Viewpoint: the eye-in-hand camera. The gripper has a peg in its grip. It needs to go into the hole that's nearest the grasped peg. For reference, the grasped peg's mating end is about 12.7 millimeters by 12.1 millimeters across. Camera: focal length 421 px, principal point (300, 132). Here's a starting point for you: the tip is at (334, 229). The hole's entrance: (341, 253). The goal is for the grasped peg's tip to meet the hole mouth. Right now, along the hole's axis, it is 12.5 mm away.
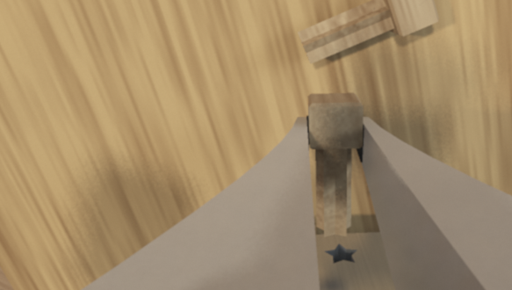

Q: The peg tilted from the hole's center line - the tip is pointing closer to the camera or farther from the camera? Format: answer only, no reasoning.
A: closer
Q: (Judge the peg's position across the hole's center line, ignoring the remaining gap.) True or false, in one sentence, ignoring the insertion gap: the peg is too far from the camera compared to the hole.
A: False, it is not too far from the camera.
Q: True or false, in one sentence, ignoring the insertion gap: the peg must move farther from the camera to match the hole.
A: True, it must move farther from the camera.
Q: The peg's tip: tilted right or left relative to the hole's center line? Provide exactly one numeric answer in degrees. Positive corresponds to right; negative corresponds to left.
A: 2
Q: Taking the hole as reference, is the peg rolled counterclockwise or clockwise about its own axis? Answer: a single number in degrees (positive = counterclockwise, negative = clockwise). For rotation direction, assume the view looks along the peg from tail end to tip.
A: -4
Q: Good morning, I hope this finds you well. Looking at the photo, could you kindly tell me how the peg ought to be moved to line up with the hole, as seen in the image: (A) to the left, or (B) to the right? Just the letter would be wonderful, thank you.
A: B
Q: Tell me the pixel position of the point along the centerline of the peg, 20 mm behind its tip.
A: (334, 178)
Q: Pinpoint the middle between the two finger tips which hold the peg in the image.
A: (332, 131)
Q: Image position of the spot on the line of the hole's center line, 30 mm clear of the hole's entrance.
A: (344, 182)
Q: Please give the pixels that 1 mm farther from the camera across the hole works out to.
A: 1.6
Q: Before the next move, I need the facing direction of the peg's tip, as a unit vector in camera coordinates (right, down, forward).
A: [0.02, 0.96, 0.29]
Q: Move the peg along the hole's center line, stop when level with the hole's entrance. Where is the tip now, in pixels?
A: (333, 258)
